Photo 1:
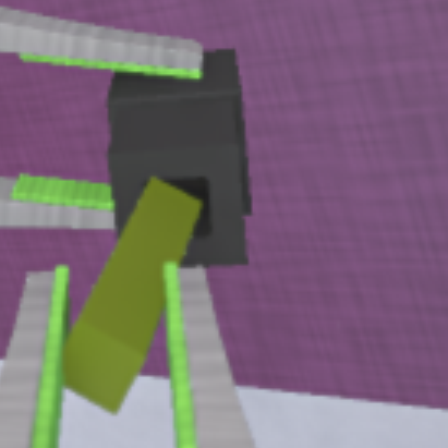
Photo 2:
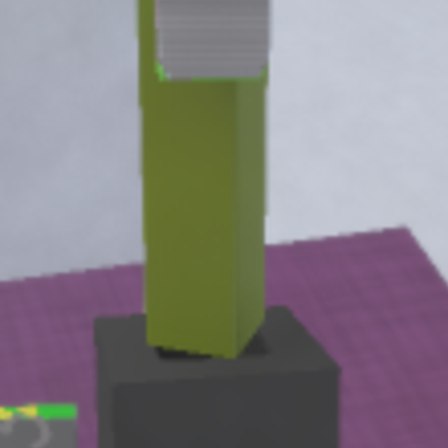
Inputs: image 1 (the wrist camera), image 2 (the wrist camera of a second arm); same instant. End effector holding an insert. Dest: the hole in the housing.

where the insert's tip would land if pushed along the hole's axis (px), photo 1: (166, 207)
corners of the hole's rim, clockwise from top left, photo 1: (143, 182), (207, 177), (212, 236), (149, 241)
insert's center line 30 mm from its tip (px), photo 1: (103, 352)
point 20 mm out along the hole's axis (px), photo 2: (206, 84)
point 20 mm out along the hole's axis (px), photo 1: (174, 296)
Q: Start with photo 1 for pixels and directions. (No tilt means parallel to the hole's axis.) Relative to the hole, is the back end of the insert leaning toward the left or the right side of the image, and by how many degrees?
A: Toward the left side, 9.6 degrees
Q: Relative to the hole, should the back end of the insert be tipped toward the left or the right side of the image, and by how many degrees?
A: Toward the right side, 9.6 degrees
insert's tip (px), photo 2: (206, 330)
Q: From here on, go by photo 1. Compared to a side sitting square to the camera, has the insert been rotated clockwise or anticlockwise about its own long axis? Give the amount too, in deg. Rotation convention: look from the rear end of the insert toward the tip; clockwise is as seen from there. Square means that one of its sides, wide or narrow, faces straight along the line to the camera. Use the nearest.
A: clockwise, 2.7 deg
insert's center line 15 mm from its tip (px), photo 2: (205, 143)
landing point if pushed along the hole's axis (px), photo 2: (206, 346)
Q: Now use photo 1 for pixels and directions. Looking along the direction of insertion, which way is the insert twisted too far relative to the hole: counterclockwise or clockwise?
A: clockwise
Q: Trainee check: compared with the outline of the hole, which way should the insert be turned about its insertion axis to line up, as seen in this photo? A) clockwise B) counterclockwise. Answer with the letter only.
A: B
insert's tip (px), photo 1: (165, 212)
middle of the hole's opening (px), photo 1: (178, 209)
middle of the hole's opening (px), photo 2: (208, 340)
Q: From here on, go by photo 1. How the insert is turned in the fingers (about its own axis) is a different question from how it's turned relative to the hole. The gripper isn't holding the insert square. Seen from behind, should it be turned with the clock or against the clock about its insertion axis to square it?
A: It should be turned against the clock.
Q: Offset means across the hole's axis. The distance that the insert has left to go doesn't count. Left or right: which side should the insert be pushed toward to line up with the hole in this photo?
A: right
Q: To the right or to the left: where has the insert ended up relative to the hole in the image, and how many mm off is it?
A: To the left, 1.6 mm
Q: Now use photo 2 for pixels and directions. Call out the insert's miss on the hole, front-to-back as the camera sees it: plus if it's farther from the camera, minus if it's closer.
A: -1.6 mm
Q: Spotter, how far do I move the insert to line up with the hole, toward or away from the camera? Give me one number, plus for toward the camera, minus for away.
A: -1.6 mm
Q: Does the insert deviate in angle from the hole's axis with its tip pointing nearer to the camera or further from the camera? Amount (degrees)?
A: further, 9.6 deg
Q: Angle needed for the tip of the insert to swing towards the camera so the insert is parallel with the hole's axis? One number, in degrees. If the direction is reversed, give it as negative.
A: 9.6
